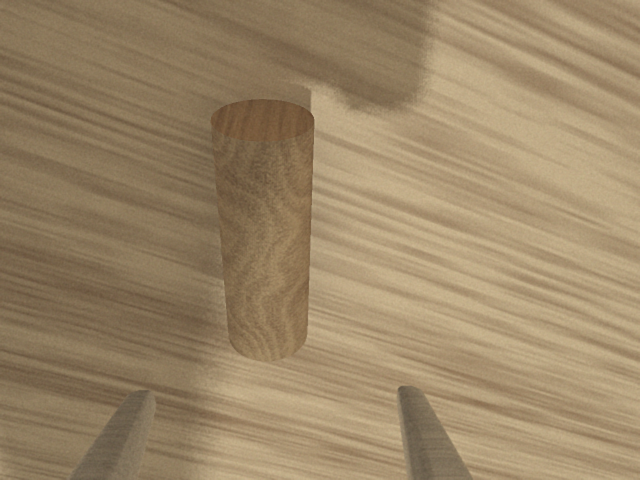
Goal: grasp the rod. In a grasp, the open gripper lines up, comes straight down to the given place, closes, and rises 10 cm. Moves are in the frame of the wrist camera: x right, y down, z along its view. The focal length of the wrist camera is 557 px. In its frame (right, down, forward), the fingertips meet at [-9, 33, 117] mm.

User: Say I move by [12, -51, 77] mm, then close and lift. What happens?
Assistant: A finger hits the rod on the way in.

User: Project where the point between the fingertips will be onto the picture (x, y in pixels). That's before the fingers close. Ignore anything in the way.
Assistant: [328, 188]

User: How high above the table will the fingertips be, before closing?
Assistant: 16 mm
